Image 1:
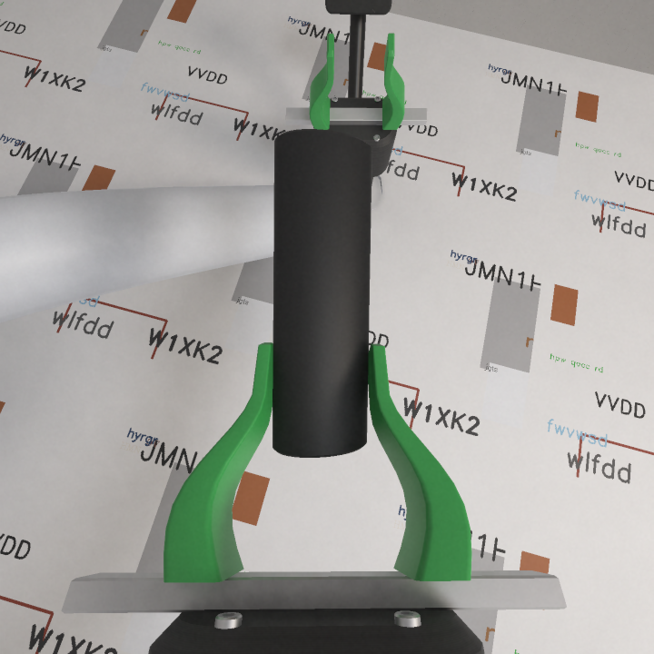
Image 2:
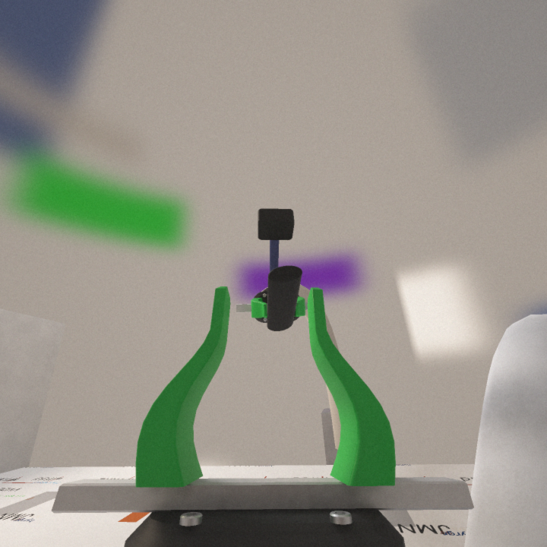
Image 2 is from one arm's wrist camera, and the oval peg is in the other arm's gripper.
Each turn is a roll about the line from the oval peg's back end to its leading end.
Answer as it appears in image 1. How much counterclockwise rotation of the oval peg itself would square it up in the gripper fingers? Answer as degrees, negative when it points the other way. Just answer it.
12

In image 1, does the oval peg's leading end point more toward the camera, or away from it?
away
